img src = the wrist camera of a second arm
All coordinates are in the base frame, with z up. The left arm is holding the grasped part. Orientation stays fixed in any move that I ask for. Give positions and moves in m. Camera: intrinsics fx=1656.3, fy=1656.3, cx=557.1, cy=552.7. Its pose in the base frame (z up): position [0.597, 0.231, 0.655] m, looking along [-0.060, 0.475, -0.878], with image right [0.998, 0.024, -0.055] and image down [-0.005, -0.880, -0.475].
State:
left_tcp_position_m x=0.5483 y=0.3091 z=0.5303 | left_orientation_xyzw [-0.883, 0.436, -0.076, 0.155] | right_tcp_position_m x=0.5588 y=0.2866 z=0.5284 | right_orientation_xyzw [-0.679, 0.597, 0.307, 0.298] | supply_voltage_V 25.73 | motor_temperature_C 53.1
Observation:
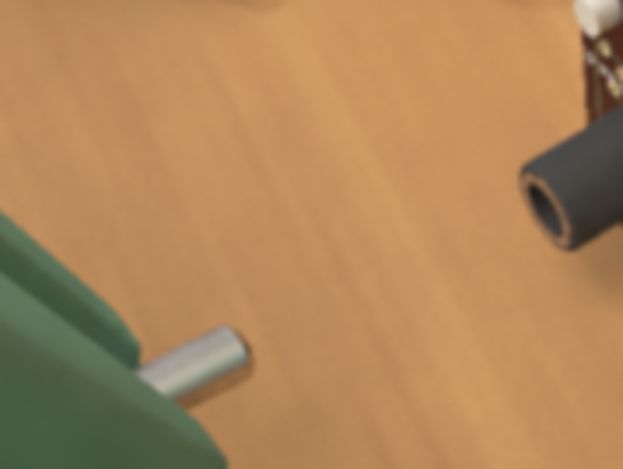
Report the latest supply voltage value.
25.73 V
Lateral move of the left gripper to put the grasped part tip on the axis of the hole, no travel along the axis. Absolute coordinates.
x=0.5484 y=0.3089 z=0.5248
